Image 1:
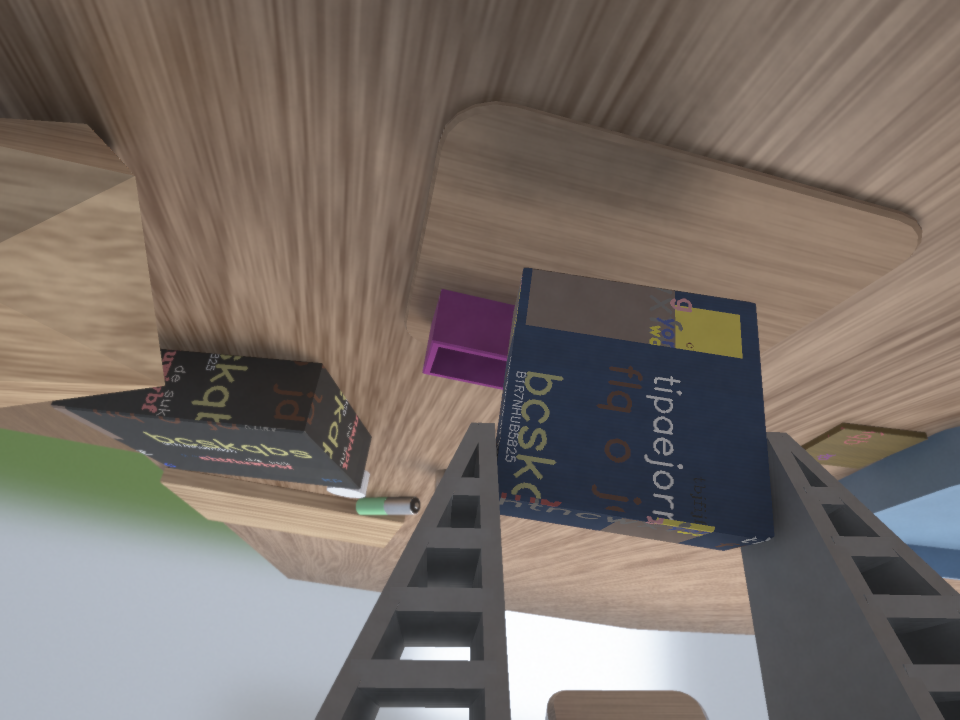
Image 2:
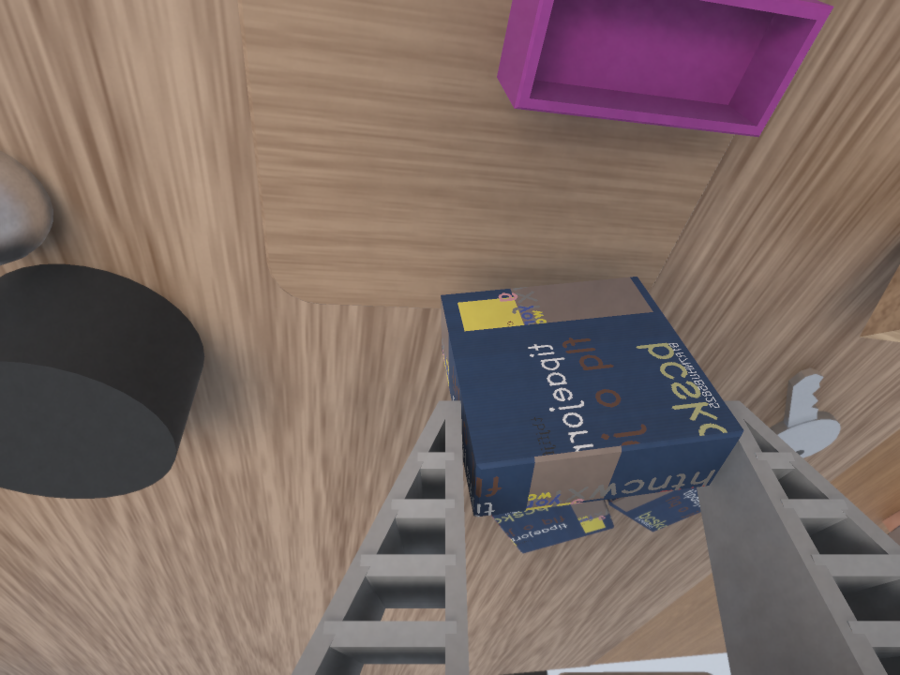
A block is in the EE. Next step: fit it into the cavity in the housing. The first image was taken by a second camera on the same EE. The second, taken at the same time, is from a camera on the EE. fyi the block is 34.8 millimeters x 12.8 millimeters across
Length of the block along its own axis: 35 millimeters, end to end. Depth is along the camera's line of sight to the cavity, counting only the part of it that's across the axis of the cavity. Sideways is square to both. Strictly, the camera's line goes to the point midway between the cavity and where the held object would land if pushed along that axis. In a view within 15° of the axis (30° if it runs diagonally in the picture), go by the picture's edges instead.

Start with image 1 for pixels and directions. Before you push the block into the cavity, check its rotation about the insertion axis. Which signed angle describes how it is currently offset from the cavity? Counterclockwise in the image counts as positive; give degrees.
+9°
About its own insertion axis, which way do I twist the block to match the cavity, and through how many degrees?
Clockwise, through 9 degrees.
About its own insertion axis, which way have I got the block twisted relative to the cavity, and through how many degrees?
Counterclockwise, through 9 degrees.
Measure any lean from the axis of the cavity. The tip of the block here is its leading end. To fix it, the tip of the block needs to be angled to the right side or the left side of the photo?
It needs to be angled to the left side.
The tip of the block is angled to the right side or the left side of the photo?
It is angled to the right side.
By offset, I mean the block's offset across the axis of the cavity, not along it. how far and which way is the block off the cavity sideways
20.7 mm right
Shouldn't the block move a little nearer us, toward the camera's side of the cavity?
No
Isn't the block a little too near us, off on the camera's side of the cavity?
Yes
